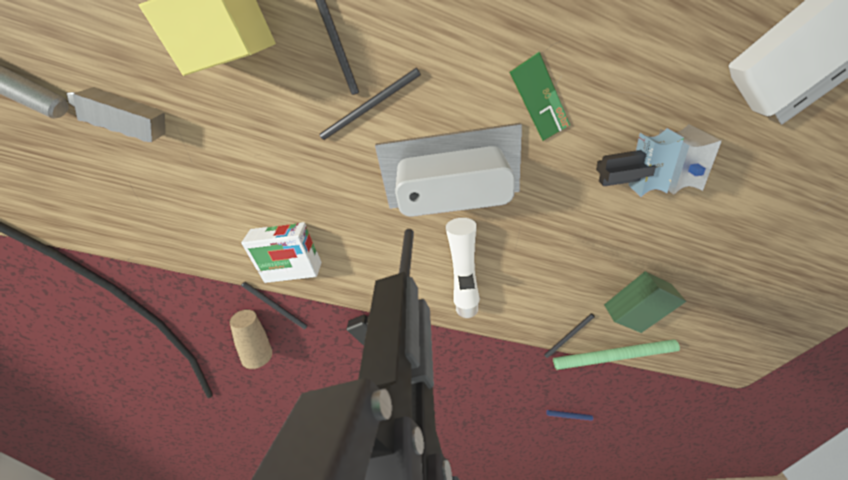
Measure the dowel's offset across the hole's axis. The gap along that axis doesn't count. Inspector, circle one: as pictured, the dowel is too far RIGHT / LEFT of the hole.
Left

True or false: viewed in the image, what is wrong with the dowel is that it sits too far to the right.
False

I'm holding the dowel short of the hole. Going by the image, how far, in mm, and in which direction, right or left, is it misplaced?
2.2 mm, left

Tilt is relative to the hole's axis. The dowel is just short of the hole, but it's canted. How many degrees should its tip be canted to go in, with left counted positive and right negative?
+3°

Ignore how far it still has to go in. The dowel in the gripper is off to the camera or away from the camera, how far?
To the camera, 1.1 mm.

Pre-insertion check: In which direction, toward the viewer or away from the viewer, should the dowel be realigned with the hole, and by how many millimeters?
Away from the viewer, 1.1 mm
